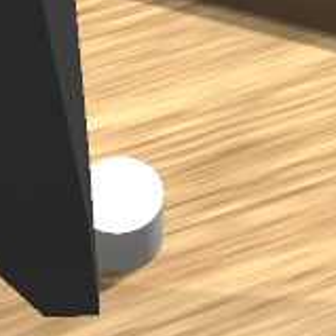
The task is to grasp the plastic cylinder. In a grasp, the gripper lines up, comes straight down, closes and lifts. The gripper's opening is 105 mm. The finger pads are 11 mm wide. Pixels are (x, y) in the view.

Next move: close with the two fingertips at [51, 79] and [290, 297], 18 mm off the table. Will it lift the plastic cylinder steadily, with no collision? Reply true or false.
false
